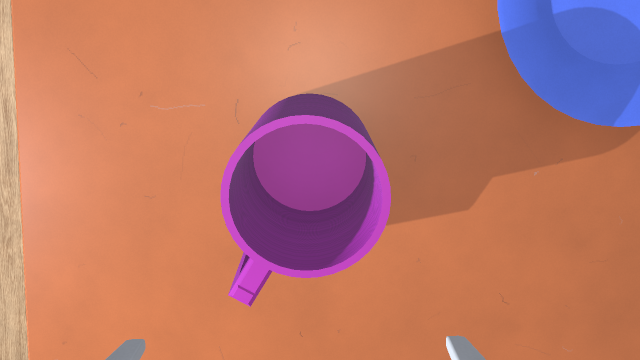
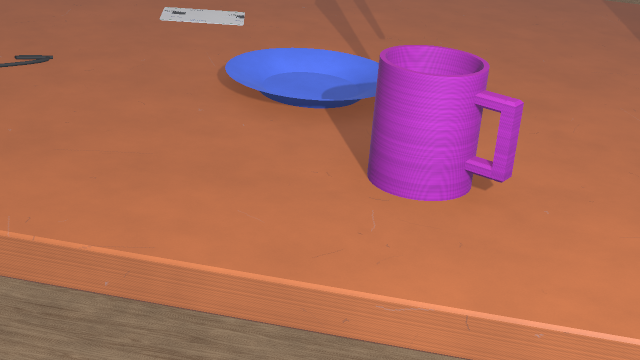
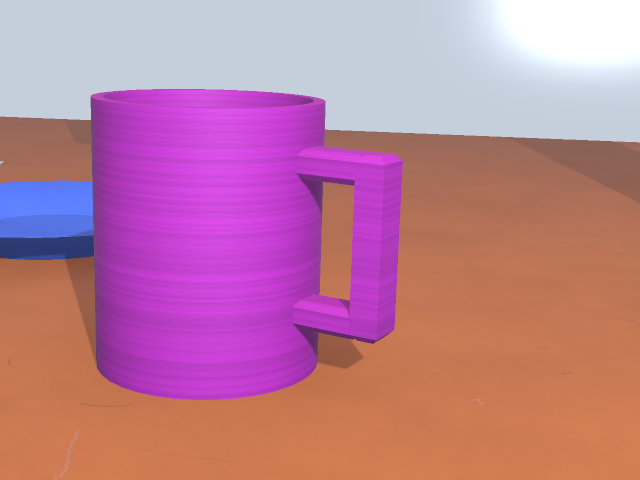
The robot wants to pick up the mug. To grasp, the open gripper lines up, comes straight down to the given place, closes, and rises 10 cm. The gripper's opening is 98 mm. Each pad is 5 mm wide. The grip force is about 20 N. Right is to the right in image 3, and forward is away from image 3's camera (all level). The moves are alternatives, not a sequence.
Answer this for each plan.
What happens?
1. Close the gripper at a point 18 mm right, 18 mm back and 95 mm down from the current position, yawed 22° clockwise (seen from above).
It's held firmly, and lifts cleanly.
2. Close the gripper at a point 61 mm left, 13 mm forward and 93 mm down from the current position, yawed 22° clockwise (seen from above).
It slips out as the fingers close.
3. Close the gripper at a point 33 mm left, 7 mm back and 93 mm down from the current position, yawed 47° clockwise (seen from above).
It's held firmly, and lifts cleanly.
